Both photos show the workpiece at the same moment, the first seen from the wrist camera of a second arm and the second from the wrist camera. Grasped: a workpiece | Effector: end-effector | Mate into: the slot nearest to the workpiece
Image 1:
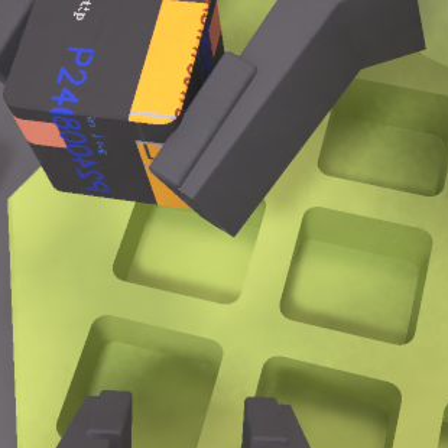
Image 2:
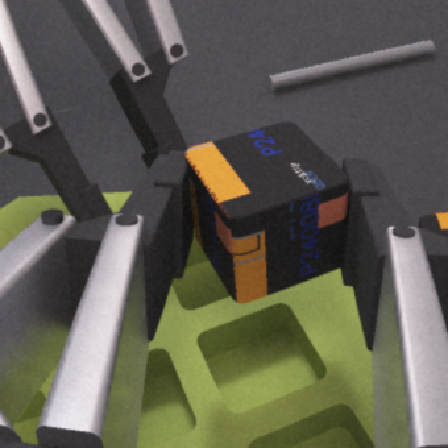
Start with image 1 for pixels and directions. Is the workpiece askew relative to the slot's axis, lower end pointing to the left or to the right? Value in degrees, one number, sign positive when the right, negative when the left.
5.8
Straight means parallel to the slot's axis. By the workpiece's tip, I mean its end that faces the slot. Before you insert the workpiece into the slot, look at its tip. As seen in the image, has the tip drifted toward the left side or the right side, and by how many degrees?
The right side, 5.8 degrees
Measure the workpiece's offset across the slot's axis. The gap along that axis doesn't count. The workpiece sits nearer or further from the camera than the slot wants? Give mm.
Nearer, 0.8 mm.
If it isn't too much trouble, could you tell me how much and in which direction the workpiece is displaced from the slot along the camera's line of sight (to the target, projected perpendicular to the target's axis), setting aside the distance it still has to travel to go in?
0.8 mm toward the camera
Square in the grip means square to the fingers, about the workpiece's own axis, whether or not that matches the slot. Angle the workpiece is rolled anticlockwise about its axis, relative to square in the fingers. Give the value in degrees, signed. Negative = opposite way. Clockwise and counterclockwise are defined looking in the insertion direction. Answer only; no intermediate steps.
27.2
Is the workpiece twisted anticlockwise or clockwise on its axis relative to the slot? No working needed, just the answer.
Anticlockwise
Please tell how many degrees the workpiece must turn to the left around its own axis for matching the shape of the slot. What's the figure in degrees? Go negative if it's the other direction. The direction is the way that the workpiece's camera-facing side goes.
2.4
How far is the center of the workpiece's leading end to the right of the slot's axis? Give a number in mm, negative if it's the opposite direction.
-8.0
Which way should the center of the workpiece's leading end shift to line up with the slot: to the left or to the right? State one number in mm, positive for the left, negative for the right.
-8.0
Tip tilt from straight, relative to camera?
2.4° away from the camera.
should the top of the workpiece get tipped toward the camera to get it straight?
no
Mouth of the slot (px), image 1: (190, 236)
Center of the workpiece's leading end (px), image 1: (140, 133)
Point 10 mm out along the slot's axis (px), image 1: (188, 213)
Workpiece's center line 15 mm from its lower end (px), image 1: (124, 84)
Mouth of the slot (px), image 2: (260, 355)
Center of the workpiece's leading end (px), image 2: (267, 249)
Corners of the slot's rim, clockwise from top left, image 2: (193, 335), (285, 299), (331, 375), (230, 417)
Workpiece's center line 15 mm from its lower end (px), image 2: (265, 204)
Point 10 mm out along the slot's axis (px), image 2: (257, 337)
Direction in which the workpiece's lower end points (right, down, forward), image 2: [0.02, 0.85, 0.53]
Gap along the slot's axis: 42.0 mm
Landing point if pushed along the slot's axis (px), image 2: (276, 337)
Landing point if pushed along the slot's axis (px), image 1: (158, 242)
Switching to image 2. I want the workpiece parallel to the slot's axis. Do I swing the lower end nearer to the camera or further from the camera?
Further
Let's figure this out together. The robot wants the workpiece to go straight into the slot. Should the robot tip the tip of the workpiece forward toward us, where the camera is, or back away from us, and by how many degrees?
Back away from us, 5.5 degrees.
